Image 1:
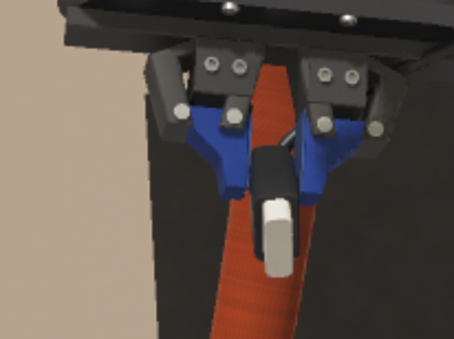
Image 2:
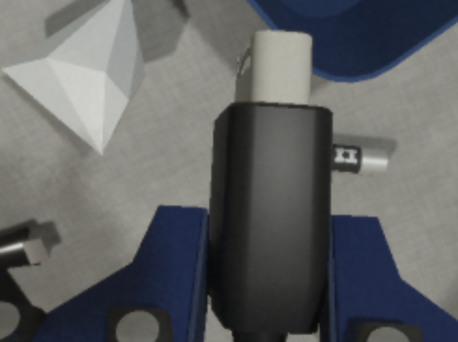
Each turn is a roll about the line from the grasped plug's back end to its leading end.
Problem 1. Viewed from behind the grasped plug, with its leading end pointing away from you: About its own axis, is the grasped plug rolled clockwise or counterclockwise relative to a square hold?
clockwise

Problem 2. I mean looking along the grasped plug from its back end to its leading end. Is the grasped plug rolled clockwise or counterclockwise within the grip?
clockwise

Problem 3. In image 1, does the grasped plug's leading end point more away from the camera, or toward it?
toward

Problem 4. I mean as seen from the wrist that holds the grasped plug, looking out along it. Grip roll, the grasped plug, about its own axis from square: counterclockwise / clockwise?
clockwise

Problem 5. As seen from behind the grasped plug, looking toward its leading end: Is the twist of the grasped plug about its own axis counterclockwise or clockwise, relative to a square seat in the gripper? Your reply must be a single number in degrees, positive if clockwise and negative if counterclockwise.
9
